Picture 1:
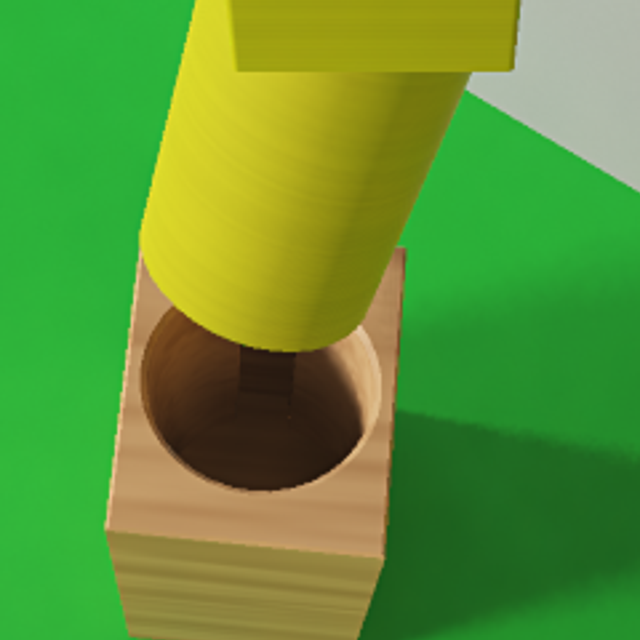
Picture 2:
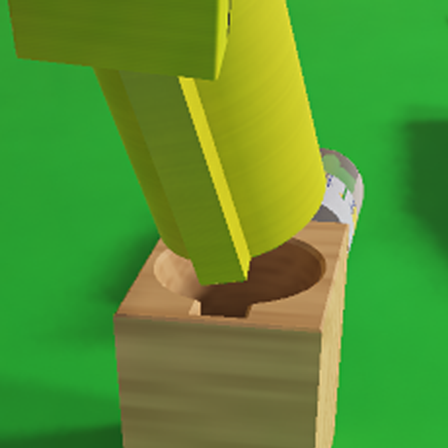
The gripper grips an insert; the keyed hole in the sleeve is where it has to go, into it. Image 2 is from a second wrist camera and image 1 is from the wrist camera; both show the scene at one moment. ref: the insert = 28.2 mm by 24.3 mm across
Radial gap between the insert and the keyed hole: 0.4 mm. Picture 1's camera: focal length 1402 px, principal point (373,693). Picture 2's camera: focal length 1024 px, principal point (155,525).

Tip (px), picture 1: (257,266)
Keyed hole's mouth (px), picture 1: (261,381)
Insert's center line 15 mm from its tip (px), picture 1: (297,146)
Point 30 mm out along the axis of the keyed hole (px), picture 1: (271,229)
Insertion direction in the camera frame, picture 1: [-0.11, 0.24, 0.97]
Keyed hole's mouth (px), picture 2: (239,265)
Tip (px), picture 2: (241,205)
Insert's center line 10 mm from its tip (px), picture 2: (222,145)
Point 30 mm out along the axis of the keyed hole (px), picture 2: (240,56)
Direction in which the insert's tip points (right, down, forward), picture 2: [0.31, 0.55, 0.77]
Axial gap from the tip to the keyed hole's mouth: 12.1 mm
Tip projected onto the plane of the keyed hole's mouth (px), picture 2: (240,285)
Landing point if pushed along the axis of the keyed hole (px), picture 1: (254,324)
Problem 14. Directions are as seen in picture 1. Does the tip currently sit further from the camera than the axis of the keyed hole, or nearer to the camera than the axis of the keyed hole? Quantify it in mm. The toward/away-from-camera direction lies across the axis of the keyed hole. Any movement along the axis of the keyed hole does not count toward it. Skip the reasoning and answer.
6.8 mm further
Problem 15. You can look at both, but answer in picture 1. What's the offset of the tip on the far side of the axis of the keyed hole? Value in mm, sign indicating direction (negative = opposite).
+6.8
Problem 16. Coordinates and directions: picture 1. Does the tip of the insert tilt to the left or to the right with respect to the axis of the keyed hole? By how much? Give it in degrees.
12° left
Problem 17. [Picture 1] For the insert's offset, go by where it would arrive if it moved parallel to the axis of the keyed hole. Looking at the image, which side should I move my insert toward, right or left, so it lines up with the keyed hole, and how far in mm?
Right, 1.1 mm
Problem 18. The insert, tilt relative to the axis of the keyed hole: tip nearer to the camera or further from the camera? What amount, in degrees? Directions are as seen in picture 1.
18° nearer
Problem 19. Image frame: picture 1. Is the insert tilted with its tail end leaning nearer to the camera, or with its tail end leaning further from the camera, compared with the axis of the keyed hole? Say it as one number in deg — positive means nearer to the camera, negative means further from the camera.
-18
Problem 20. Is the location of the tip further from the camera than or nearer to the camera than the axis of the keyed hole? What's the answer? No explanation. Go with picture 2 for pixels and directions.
Nearer
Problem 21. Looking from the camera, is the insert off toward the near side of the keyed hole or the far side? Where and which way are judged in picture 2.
Near side
